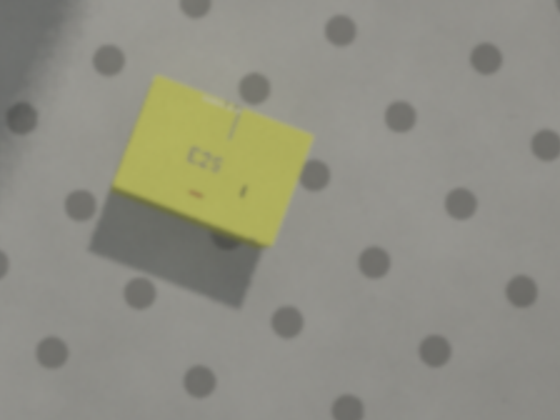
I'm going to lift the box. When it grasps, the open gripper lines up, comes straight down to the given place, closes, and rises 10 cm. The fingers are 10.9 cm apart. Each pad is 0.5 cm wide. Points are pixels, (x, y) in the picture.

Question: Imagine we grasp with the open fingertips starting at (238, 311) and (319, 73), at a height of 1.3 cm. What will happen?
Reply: It's held firmly, and lifts cleanly.
